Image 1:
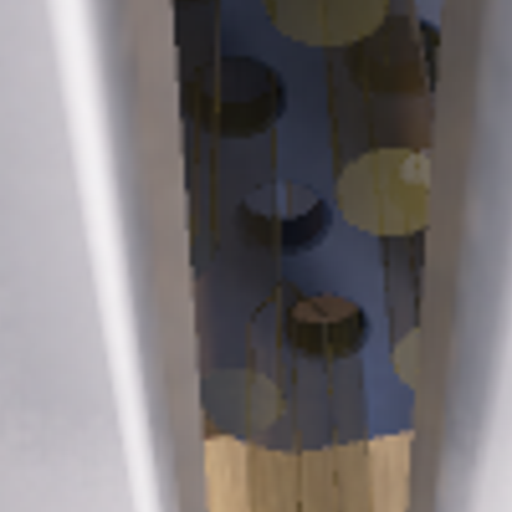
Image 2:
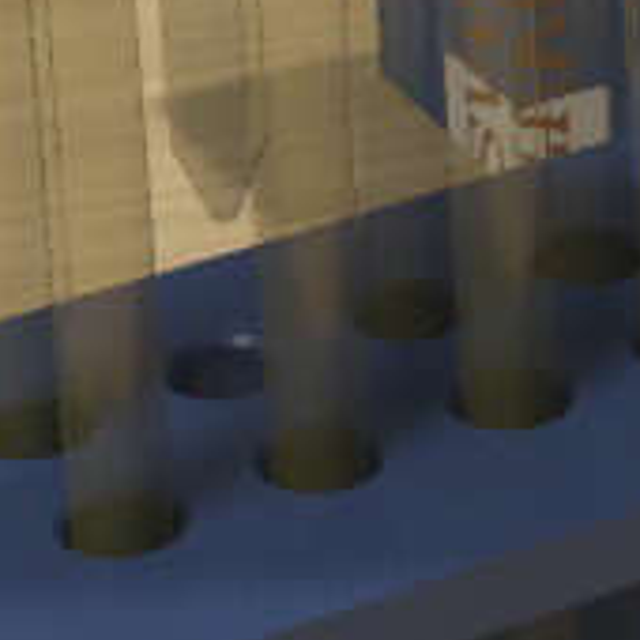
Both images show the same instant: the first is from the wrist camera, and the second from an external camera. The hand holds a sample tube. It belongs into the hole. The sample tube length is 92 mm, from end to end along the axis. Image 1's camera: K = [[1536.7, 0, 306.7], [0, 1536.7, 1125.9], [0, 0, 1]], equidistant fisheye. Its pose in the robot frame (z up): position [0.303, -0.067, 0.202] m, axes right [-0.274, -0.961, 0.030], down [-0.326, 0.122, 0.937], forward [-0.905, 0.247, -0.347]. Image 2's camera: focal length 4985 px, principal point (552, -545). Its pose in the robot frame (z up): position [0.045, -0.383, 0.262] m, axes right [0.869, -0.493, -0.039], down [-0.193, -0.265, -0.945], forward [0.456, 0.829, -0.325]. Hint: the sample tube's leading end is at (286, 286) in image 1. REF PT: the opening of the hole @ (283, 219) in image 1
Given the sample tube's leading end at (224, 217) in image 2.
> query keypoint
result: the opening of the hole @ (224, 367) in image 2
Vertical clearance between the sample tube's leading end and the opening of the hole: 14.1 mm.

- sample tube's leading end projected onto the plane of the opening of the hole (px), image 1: (283, 213)
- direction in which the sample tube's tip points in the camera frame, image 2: [0.04, 0.94, 0.32]
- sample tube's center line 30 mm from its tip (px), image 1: (293, 478)
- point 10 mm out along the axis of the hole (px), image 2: (216, 262)
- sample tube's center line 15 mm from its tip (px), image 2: (213, 55)
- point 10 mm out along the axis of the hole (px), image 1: (284, 270)
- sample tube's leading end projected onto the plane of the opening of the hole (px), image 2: (234, 366)
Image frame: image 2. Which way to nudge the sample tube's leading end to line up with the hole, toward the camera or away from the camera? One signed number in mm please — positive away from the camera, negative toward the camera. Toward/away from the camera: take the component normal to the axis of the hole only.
-0.1
